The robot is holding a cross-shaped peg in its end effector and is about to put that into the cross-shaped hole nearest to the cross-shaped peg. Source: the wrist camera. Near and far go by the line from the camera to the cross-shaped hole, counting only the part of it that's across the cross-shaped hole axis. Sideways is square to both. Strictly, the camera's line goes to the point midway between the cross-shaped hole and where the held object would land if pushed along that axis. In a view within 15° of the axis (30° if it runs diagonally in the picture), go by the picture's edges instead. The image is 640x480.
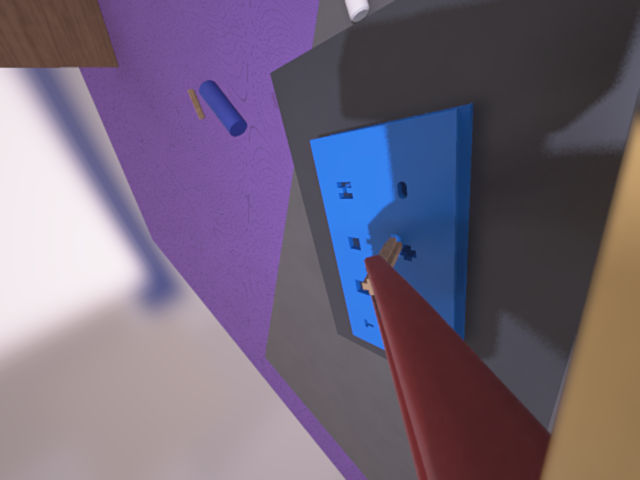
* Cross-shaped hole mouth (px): [407, 252]
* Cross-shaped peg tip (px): [394, 244]
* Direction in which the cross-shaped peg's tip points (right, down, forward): [0.48, -0.47, 0.74]
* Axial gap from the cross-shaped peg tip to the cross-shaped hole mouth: 1.1 mm
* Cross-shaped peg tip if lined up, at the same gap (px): [406, 253]
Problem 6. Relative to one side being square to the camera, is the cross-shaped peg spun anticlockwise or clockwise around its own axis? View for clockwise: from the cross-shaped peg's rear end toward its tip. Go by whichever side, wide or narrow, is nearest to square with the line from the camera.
Anticlockwise
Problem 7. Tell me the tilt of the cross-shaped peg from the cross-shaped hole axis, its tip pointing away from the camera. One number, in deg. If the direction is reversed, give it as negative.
8
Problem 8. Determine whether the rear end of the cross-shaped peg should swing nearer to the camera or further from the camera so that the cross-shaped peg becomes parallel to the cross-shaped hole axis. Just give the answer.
Further
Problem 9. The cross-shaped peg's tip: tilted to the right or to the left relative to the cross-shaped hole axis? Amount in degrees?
10 degrees left
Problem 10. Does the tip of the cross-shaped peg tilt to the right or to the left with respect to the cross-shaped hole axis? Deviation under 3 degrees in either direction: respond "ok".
Left
